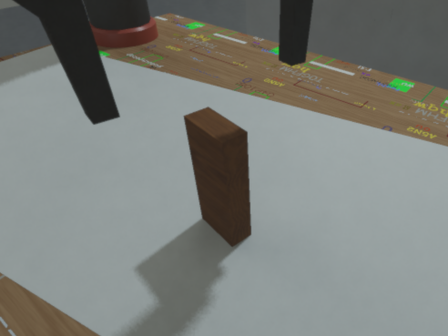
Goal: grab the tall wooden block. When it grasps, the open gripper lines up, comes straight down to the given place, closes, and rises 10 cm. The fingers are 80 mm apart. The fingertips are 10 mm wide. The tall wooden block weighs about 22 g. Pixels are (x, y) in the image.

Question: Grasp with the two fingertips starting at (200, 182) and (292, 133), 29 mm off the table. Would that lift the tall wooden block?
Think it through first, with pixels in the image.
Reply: Way in: a finger hits the tall wooden block at (189, 121).
Answer: No
